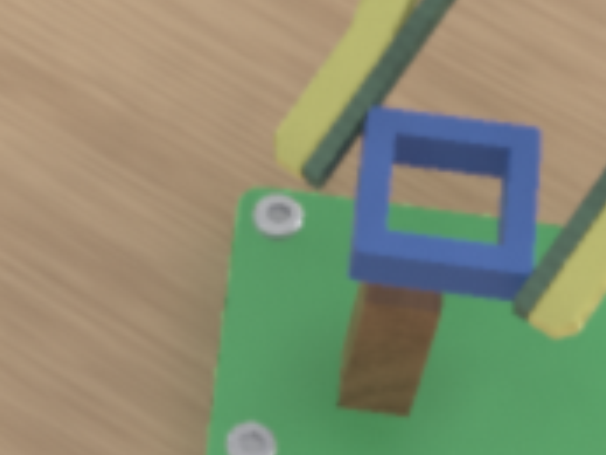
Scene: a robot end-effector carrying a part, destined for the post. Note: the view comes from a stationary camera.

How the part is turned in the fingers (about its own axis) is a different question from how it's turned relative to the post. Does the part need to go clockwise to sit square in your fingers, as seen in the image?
Yes
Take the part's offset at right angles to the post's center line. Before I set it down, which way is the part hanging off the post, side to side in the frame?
Right
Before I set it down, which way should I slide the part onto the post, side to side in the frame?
Left
